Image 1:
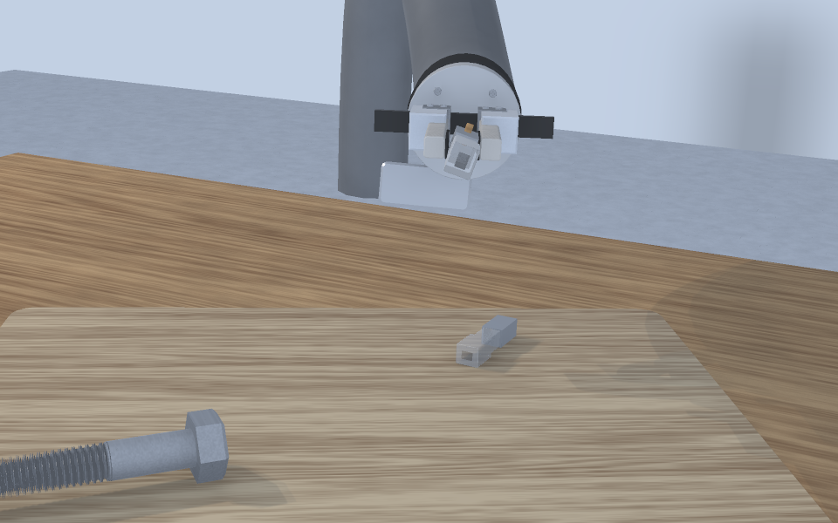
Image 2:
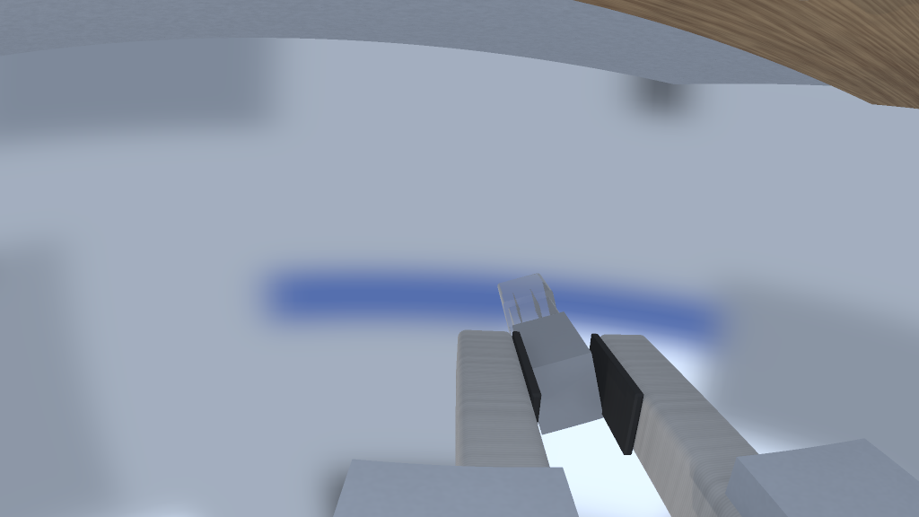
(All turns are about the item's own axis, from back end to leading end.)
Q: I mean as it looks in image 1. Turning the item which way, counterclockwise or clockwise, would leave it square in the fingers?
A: counterclockwise
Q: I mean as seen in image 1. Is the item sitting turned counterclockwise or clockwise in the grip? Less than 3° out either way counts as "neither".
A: clockwise
